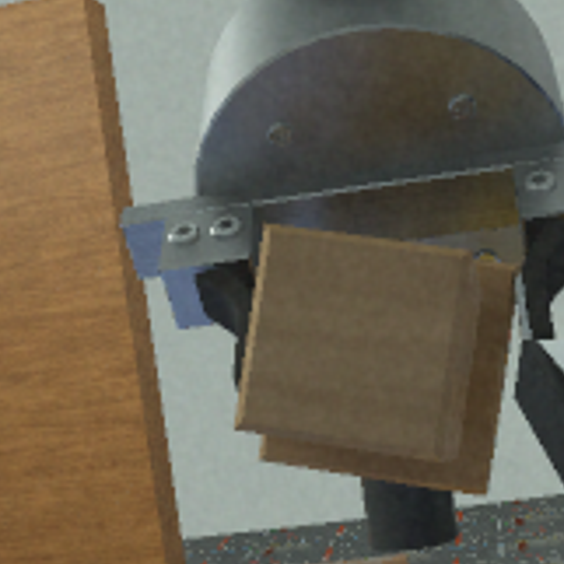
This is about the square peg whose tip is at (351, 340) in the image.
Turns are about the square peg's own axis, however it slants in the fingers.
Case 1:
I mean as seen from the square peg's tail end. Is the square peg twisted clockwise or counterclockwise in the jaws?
Counterclockwise
